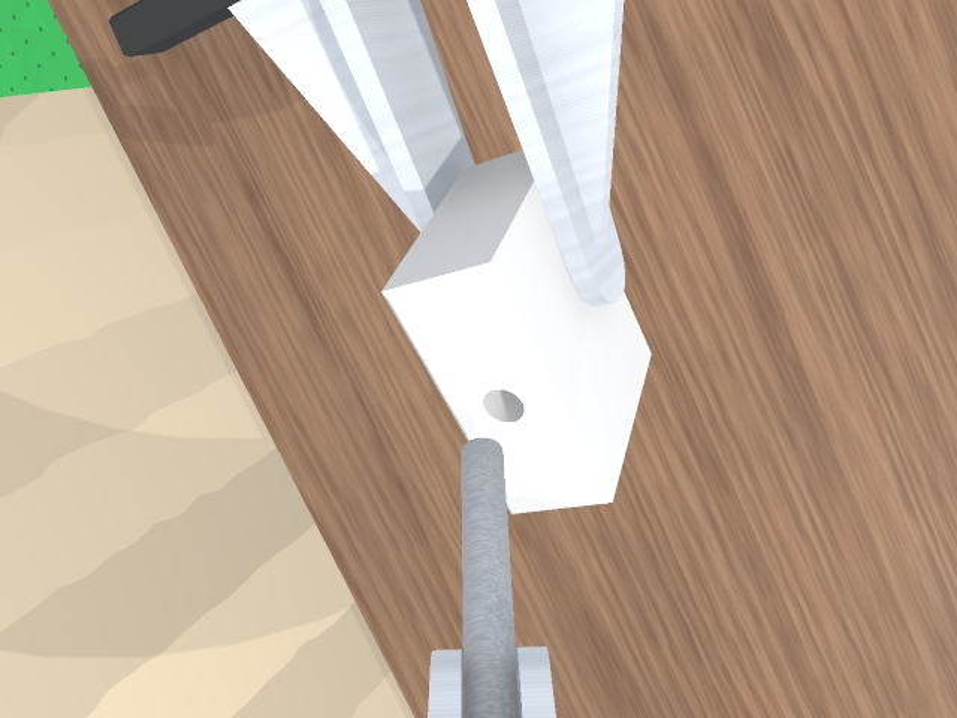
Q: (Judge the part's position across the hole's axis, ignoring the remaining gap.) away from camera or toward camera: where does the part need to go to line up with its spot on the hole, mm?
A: toward camera, 2 mm
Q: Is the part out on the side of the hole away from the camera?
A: Yes
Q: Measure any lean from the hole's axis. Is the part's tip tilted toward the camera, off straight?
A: No.
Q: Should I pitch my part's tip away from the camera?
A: No.
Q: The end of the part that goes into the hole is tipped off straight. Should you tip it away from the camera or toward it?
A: toward
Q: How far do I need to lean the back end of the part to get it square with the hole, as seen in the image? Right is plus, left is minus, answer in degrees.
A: -17.1°
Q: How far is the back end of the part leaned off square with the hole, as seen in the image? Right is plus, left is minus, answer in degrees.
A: 17.1°
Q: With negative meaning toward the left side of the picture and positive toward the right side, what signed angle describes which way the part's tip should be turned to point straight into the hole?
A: +17.1°
